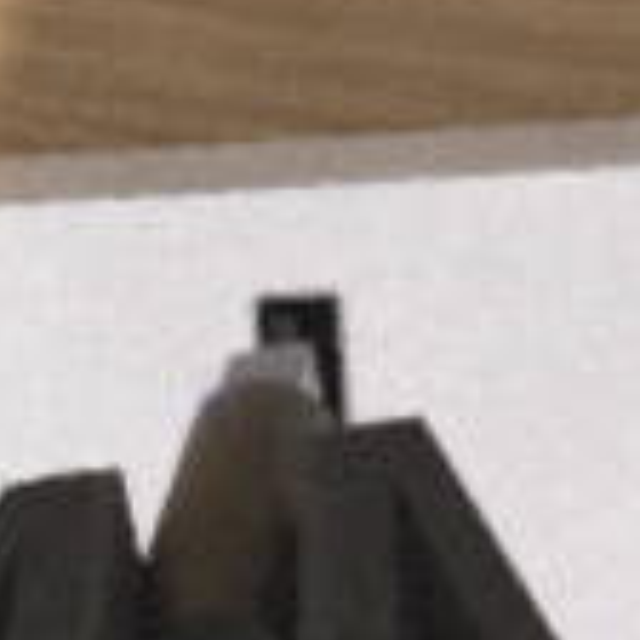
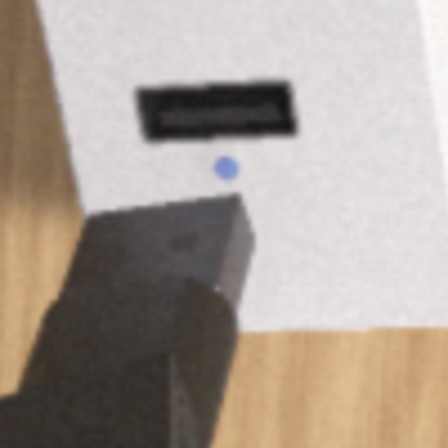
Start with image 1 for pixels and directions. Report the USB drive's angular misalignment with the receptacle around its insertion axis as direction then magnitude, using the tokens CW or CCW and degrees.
CCW 6.3
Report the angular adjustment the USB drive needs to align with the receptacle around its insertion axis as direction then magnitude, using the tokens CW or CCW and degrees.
CW 6.3
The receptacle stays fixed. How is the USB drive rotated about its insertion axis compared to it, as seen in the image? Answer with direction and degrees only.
counterclockwise 6.3 degrees
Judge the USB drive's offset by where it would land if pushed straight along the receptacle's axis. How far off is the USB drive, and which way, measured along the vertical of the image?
0.8 mm toward the top
